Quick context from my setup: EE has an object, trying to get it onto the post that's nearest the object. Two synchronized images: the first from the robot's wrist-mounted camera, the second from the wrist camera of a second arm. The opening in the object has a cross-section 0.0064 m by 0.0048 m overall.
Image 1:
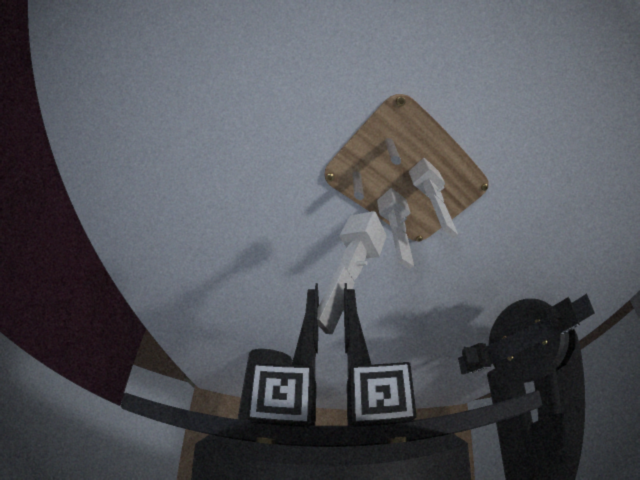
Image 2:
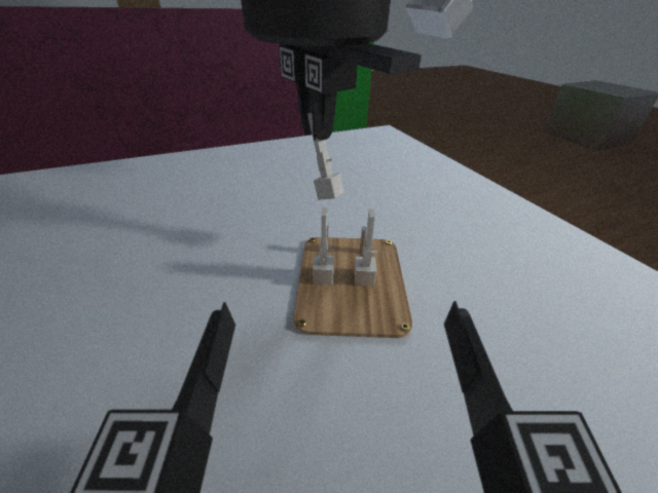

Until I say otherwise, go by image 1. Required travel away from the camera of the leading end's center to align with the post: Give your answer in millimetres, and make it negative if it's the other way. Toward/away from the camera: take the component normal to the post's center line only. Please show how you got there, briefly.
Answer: Image 1: leading end at (368, 225), post at (359, 196)
Image 2: leading end at (331, 196), post at (325, 227)
Let g be the gap along the axis, d the offset away from image 1's camera, and s the offset to the right in image 1
s ≈ 3.1 mm
In image 1 it looks 14.0 mm out along the axis: 0.59 g + 0.81 d - 0.01 s = 14.0
In image 2 it looks 21.2 mm out along the axis: 0.83 g - 0.39 d - 0.4 s = 21.2
Solving: g = 26.2 mm, d = -1.8 mm
=> 1.8
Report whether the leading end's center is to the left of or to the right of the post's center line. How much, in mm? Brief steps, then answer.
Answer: Leading end at (368, 225), post at (359, 196)
Gap along the axis ≈ 26.4 mm
Pushed straight on, it lands at (364, 192)
Its miss has a component of 5.7 px to the right
Scale that way ≈ 1.86 px/mm
Offset = 5.7 / 1.86 = 3.1 mm
=> 3.1 mm right
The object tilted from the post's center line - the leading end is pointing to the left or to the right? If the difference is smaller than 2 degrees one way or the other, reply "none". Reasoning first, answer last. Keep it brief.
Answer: Leading end at (368, 225)
50 mm back along its center line: (326, 317)
If it were straight, that would be at (377, 324)
The difference has a component of 50.2 px to the left
At about 2.89 px/mm, that's 50.2 / 2.89 = 17.4 mm
Its rear end leans asin(17.4 / 50) = 20° that way, so its leading end points to the right
=> Right
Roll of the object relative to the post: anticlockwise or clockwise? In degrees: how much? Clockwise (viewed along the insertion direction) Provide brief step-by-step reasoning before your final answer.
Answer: Across its leading end, its midline runs from (355, 227) to (381, 223)
Matched to the post, that would run from (359, 231) to (378, 219)
So it's rolled about 23° clockwise
=> 23 degrees clockwise
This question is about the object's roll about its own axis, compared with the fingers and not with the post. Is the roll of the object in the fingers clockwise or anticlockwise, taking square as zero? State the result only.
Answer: Anticlockwise
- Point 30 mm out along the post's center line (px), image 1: (362, 234)
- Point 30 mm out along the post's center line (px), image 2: (326, 190)
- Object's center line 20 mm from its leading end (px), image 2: (324, 167)
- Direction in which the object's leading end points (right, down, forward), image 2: [0.21, 0.91, 0.37]
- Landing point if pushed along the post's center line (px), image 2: (330, 228)
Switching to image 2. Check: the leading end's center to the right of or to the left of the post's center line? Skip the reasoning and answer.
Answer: Right
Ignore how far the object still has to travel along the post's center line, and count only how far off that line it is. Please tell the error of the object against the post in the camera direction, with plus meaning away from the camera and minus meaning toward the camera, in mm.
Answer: -0.9 mm
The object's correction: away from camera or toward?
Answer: Away from the camera.
